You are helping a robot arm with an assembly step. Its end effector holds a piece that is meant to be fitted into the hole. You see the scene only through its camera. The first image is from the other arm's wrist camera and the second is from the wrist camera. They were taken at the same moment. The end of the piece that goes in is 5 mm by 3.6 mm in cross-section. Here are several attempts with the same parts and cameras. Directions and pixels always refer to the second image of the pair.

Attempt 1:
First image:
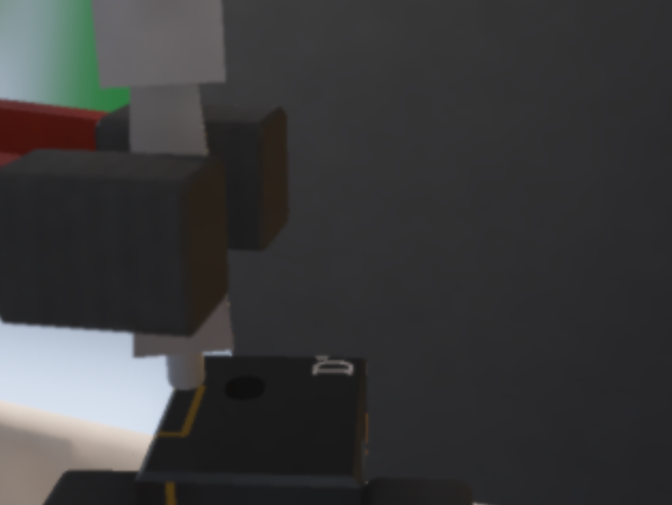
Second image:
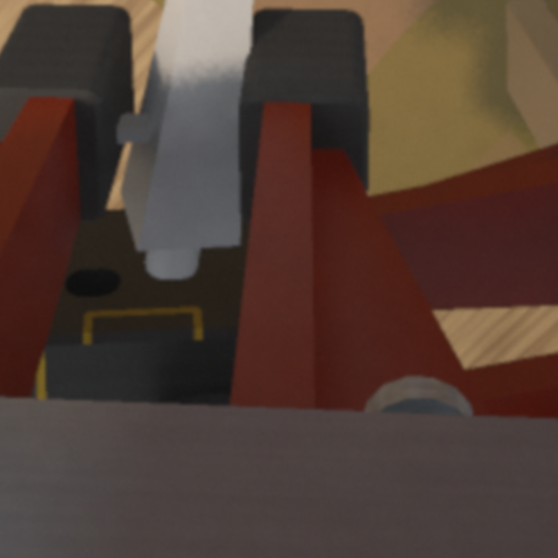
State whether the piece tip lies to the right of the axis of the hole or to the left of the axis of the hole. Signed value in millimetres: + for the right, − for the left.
+7.6
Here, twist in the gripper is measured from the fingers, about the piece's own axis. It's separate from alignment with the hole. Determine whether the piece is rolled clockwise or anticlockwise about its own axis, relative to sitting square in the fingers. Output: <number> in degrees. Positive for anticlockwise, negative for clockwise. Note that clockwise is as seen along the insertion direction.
+20
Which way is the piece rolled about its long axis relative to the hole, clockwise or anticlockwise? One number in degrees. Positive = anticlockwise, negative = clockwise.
+11

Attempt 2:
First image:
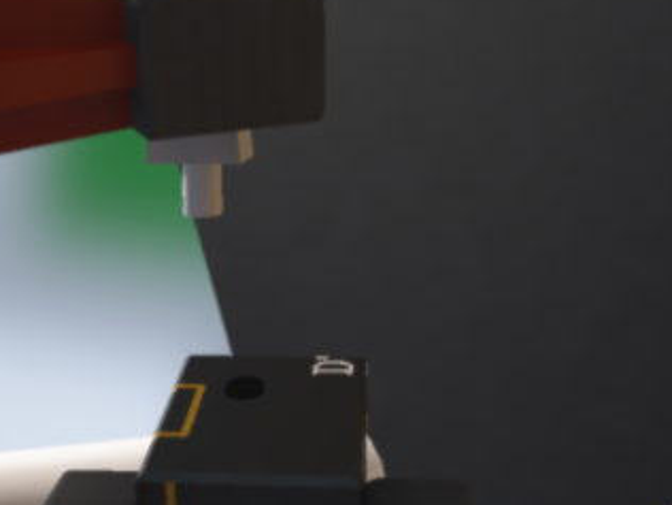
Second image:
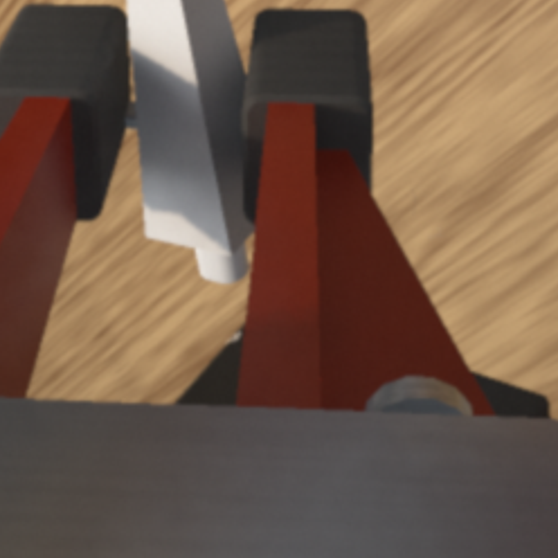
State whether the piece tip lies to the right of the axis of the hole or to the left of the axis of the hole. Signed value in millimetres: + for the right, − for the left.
-3.4
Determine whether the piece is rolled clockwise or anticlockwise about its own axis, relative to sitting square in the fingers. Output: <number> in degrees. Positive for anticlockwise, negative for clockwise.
-29
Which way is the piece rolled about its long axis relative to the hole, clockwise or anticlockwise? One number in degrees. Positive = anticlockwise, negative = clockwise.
0
